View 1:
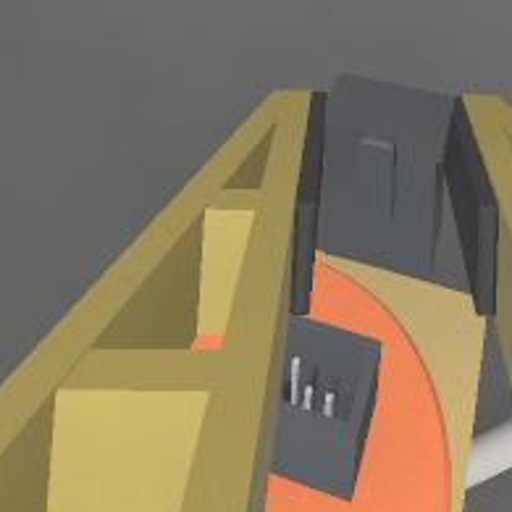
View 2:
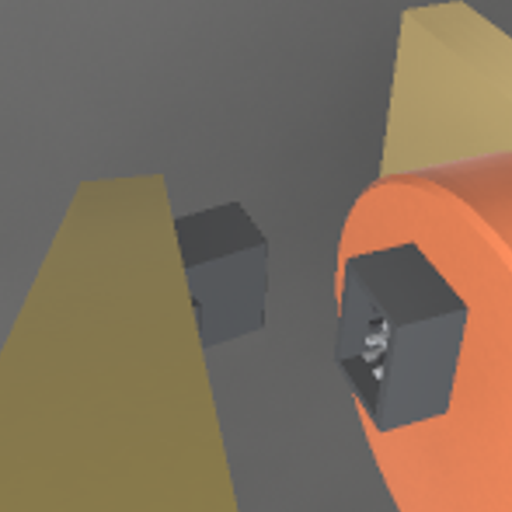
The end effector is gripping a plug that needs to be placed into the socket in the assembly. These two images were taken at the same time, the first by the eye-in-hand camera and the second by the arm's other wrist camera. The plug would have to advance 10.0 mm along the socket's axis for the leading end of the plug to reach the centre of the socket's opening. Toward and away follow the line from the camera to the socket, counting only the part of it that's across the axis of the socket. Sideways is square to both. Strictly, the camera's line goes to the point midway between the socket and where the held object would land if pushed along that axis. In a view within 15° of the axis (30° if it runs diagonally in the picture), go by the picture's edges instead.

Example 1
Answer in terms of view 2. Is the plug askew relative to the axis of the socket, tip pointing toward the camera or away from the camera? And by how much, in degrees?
Away, 1°
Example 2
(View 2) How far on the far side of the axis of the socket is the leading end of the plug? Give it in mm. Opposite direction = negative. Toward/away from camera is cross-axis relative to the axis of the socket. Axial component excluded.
1.1
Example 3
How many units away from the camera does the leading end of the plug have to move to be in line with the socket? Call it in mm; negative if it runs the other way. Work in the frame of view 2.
-1.1
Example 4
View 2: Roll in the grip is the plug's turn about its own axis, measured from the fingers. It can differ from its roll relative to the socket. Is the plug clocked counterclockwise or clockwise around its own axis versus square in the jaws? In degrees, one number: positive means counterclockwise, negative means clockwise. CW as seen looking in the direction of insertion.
-16
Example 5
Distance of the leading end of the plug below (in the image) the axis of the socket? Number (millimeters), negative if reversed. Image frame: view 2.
-11.4
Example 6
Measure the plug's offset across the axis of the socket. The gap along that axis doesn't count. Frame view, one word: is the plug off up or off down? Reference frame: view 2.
up
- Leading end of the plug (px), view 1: (383,240)
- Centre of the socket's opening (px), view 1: (302,365)
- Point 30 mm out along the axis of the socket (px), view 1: (316,144)
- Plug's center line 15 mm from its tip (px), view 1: (387,141)
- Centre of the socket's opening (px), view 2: (362,344)
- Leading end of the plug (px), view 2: (251,263)
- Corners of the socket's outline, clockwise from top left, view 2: (350,274), (389,327), (375,416), (339,360)
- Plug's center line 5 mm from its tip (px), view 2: (213,276)
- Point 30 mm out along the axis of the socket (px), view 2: (112,412)
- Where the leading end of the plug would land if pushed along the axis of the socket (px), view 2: (328,245)
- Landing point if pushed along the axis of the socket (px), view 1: (378,306)
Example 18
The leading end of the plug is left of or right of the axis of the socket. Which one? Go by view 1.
Right
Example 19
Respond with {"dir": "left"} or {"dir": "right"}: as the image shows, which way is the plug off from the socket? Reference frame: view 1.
{"dir": "right"}
